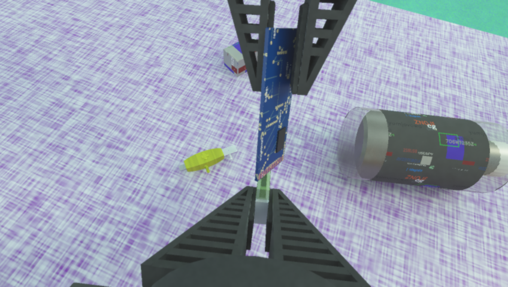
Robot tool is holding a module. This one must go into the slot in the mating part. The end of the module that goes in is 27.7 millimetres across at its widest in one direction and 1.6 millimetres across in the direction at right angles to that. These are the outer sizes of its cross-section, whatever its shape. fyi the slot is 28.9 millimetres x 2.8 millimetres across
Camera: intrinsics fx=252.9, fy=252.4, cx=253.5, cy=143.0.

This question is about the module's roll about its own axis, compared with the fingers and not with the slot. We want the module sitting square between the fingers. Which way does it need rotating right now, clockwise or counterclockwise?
It needs rotating counterclockwise, by 29.1°.
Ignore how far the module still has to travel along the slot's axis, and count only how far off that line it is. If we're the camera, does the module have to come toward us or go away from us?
away from us
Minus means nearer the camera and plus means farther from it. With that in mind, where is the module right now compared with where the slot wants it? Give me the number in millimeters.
-9.1 mm
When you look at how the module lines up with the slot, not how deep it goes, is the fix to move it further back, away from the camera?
Yes
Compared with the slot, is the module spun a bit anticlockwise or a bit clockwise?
clockwise
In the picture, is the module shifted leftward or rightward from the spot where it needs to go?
It's shifted rightward.
